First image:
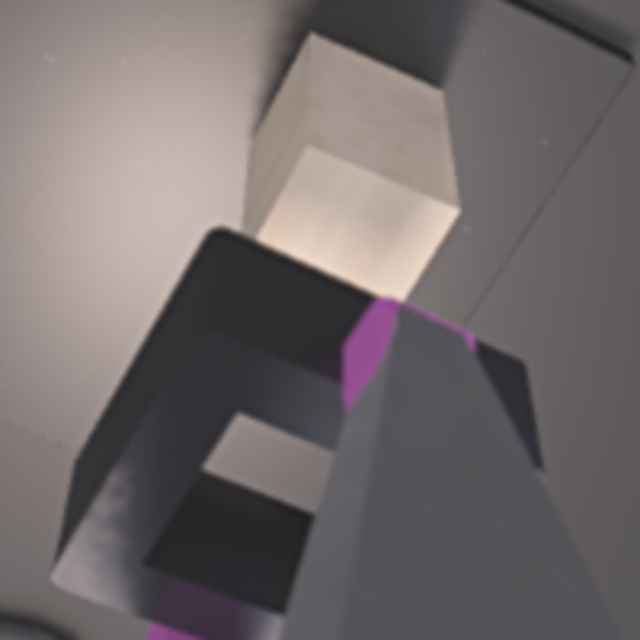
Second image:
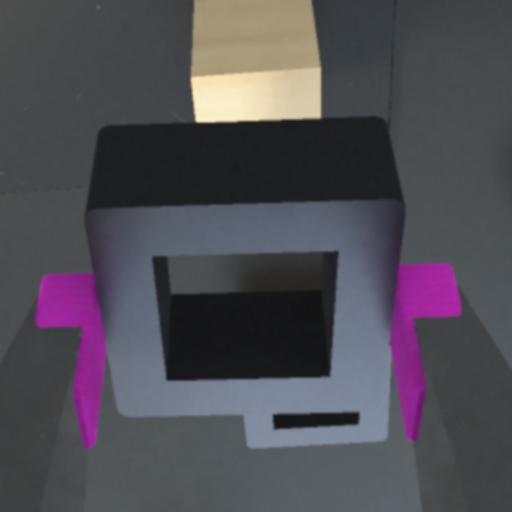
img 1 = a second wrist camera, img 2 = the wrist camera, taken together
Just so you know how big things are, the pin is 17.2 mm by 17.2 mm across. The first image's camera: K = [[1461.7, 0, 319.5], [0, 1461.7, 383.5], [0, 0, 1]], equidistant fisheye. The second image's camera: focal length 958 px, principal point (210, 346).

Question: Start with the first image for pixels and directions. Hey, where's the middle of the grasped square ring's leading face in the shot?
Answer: (293, 418)
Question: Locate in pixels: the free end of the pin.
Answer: (346, 242)
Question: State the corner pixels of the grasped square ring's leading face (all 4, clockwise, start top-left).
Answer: (213, 218), (534, 363), (359, 582), (68, 469)
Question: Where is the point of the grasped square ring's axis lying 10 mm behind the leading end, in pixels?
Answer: (291, 496)
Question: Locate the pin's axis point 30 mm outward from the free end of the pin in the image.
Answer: (350, 430)
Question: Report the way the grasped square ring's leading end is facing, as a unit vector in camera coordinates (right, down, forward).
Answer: [0.00, -0.62, 0.78]
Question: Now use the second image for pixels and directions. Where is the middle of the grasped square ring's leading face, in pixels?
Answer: (244, 233)
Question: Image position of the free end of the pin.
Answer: (259, 128)
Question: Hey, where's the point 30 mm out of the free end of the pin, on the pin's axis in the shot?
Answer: (265, 271)
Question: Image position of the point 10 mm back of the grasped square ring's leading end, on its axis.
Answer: (245, 292)
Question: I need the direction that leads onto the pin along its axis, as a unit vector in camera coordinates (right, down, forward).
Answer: [0.01, -0.72, 0.70]
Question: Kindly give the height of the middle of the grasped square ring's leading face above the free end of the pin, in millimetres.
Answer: 28.3
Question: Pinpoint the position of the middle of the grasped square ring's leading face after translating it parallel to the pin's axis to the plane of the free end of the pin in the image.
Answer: (241, 101)
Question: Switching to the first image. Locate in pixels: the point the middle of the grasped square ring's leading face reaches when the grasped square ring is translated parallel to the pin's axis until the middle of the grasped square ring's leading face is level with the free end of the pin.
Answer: (298, 243)
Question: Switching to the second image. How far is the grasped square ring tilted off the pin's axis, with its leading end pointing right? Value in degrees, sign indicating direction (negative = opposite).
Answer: 0
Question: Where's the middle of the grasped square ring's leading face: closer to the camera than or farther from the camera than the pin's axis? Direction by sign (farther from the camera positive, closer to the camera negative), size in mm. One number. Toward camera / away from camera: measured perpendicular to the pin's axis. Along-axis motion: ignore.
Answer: -4.4
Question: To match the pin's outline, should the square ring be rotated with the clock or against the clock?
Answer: against
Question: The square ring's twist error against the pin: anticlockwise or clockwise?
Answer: The twist error is clockwise.
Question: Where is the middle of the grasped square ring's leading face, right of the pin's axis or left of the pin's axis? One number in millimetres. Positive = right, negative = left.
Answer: -2.3
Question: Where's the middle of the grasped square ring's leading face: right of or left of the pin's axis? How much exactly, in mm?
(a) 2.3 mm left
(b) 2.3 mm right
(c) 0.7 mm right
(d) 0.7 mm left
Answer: a
